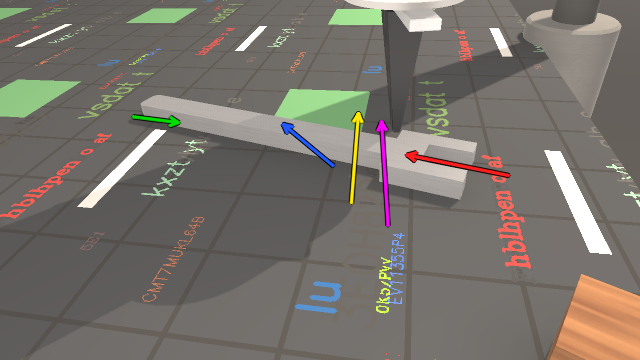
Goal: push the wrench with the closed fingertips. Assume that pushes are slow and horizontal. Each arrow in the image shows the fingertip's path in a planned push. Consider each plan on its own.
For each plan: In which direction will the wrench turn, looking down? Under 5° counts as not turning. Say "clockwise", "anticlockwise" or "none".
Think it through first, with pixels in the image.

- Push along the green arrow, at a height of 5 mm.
Center of mass: (299, 136)
Path: (133, 116) to (178, 122)
Looking along the push, its line passes 1 mm right of the center of mass.
That leaves almost no lever to turn it.
Answer: none

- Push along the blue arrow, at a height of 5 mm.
Center of mass: (299, 136)
Path: (333, 165) to (283, 124)
The line of the push goes through the center of mass.
That leaves almost no lever to turn it.
Answer: none
